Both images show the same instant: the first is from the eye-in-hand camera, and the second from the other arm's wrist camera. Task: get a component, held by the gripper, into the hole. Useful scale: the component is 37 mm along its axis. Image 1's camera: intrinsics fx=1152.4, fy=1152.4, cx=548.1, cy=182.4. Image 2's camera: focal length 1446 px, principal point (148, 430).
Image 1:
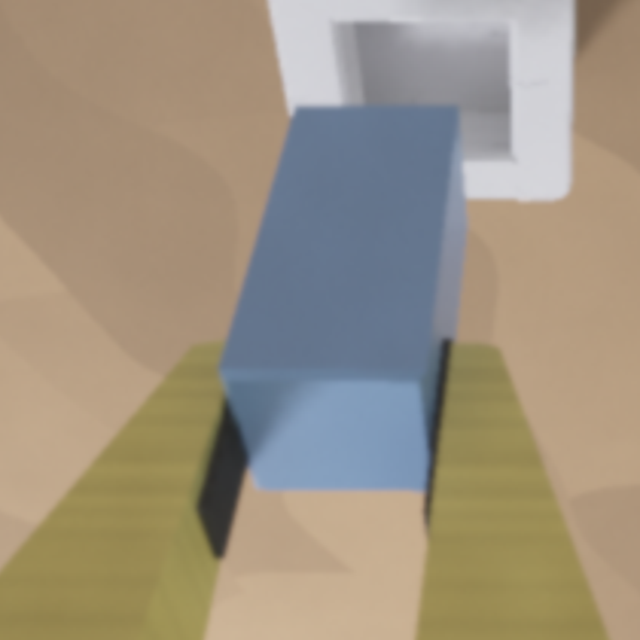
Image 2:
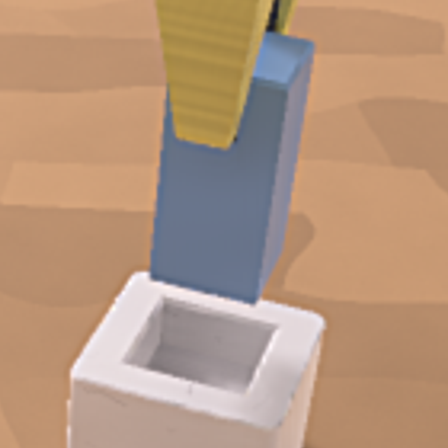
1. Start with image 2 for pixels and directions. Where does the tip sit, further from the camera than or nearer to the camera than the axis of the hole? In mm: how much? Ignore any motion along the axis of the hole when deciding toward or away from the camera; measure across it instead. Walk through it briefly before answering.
Image 2: tip at (216, 268), hole at (202, 343)
Image 1: tip at (385, 162), hole at (428, 93)
Let g be the gap along the axis, d the offset away from image 2's camera, and s the offset to the right in image 2
s ≈ 0.6 mm
In image 2 it looks 12.2 mm out along the axis: 0.82 g + 0.57 d = 12.2
In image 1 it looks -3.5 mm across the axis (right is positive): -0.92 d - 0.39 s = -3.5
Solving: g = 12.4 mm, d = 3.6 mm
=> Further, 3.6 mm
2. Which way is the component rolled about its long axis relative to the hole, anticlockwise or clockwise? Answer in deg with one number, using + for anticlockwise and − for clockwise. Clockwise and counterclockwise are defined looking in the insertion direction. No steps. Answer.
1
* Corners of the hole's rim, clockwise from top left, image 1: (336, 23), (509, 25), (512, 157), (355, 155)
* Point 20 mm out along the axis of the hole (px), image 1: (410, 208)
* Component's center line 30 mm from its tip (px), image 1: (346, 377)
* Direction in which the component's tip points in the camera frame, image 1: [0.02, -0.67, 0.75]
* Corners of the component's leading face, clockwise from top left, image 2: (183, 232), (276, 255), (252, 305), (153, 281)
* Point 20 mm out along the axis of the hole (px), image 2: (216, 237)
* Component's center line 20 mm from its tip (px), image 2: (231, 155)
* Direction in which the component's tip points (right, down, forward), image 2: [-0.08, 0.78, 0.62]
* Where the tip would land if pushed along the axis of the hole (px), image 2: (208, 332)
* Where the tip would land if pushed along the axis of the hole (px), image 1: (398, 94)
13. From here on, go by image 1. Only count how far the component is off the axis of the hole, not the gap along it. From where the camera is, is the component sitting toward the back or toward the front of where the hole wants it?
back
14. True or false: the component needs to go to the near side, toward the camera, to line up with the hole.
True
